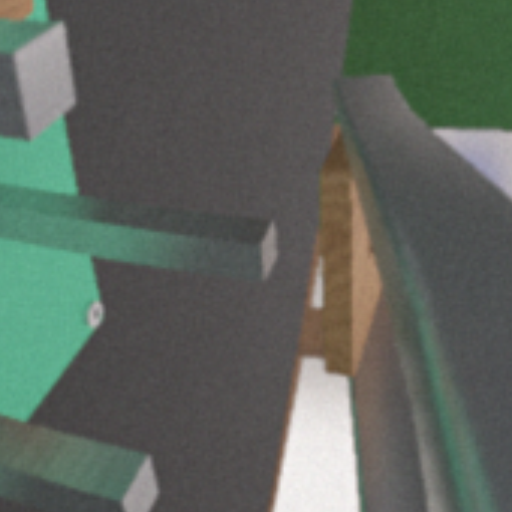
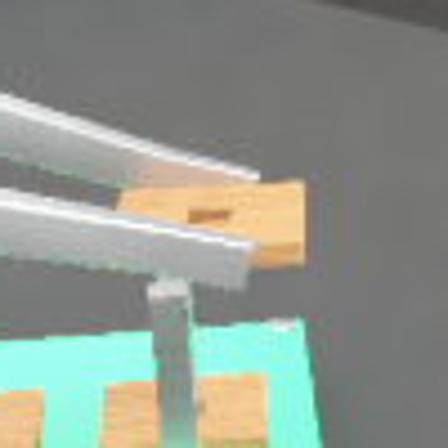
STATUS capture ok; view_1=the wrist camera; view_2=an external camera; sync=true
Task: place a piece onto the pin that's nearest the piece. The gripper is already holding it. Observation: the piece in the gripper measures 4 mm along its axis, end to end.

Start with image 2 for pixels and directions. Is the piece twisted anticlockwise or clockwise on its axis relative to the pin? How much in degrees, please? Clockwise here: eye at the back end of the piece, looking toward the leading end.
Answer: Clockwise, 3.3 deg
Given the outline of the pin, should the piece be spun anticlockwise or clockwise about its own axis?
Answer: Anticlockwise
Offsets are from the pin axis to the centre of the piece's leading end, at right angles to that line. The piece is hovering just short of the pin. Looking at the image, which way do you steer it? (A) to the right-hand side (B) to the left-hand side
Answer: B
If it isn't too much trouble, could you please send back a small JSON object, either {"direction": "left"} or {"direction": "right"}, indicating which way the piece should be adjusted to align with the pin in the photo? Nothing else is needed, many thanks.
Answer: {"direction": "left"}
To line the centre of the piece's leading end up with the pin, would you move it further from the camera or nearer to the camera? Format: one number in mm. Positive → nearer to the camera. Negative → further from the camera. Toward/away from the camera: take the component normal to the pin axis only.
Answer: 0.0
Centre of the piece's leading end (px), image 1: (346, 222)
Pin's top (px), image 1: (269, 250)
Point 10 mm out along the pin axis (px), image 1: (333, 257)
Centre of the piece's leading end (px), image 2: (211, 237)
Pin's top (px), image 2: (166, 290)
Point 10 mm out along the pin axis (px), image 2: (162, 241)
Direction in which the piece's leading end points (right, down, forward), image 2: [0.01, 0.93, 0.37]
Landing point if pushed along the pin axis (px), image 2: (215, 286)
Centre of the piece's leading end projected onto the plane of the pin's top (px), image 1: (284, 217)
